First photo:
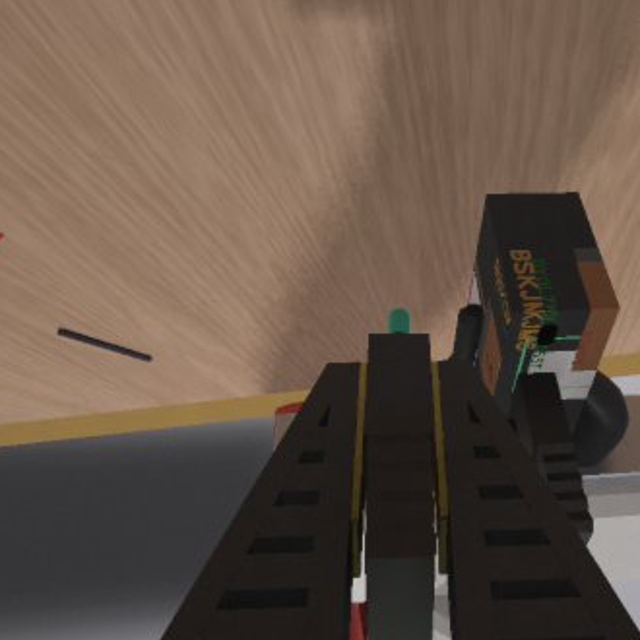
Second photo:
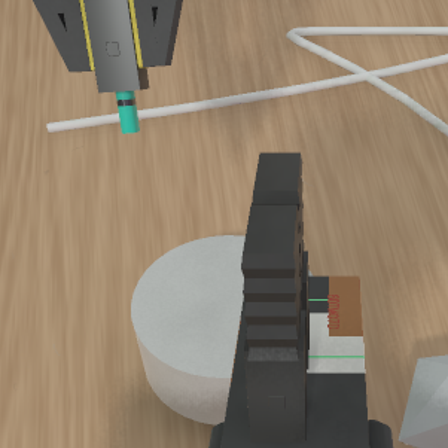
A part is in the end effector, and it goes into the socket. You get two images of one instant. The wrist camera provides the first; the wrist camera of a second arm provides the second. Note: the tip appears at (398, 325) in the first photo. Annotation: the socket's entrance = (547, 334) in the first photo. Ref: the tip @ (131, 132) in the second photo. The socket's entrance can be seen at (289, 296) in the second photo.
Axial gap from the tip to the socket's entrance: 18 mm
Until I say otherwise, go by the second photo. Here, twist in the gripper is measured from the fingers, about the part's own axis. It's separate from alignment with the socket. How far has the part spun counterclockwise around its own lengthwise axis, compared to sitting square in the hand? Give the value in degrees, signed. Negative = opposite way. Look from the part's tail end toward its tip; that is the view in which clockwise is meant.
0
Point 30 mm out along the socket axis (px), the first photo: (589, 499)
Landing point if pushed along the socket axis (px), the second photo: (144, 220)
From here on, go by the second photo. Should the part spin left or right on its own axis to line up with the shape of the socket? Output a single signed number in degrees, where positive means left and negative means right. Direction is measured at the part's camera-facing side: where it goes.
2
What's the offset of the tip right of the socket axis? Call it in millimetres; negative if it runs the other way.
-26
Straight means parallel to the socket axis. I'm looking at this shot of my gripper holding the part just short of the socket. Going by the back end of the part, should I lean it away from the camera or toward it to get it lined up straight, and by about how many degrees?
Toward the camera, 16°
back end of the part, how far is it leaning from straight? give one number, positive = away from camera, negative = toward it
+16°
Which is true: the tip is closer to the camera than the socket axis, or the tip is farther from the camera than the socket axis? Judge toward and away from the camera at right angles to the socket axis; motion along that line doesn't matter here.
Farther
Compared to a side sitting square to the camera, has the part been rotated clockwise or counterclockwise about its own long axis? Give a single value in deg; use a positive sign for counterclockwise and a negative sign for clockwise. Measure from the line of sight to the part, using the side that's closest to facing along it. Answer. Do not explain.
-11
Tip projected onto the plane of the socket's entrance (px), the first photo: (392, 227)
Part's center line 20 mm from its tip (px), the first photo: (399, 444)
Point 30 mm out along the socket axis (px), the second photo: (283, 129)
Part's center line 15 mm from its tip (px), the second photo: (118, 48)
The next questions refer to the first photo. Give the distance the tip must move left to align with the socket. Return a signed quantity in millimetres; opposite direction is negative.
-24
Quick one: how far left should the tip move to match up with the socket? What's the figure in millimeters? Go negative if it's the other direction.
-24
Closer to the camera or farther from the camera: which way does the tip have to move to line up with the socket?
Farther
